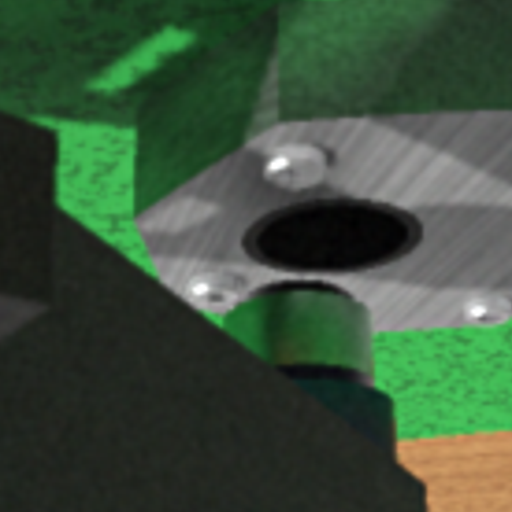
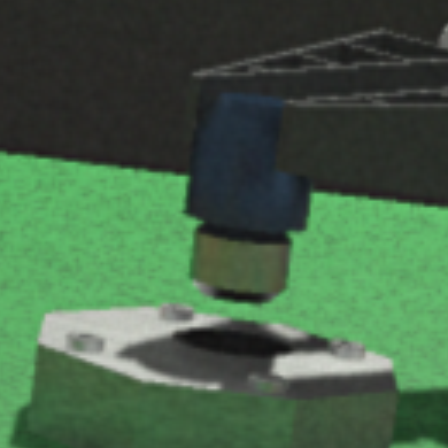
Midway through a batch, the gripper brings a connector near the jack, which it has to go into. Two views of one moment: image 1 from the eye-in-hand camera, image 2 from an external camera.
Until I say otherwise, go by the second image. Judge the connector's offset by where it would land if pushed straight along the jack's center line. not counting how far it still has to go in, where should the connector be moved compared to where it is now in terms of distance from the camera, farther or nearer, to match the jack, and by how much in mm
nearer, 4.7 mm
